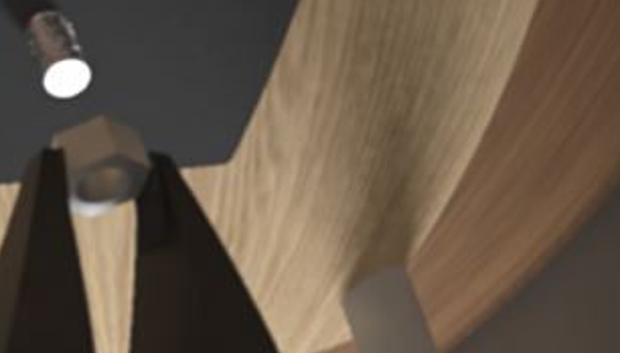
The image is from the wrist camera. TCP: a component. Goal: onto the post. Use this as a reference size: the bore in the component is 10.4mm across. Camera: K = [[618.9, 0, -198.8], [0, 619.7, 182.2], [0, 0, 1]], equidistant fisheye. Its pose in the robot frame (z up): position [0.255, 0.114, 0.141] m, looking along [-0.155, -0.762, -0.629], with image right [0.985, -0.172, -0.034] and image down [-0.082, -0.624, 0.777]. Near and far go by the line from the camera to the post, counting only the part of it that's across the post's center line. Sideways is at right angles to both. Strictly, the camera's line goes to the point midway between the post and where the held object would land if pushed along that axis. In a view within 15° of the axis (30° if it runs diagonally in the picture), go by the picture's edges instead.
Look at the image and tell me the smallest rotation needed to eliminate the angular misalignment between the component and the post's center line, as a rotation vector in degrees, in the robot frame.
[-2, -1, 0]
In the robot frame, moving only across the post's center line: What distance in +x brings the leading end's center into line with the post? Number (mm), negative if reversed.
0.1
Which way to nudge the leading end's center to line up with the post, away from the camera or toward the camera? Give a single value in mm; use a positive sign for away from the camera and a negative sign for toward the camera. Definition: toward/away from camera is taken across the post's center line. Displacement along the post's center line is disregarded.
-0.6
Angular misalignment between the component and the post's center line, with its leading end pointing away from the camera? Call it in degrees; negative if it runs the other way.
-2
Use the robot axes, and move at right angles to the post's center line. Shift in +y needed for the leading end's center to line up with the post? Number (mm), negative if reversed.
0.7
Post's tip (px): (67, 78)
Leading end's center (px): (90, 148)
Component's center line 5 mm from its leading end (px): (98, 170)
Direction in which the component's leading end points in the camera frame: [0.02, -0.80, 0.60]
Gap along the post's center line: 18.2 mm
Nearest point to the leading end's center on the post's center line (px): (91, 146)
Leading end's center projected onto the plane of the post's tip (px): (66, 81)
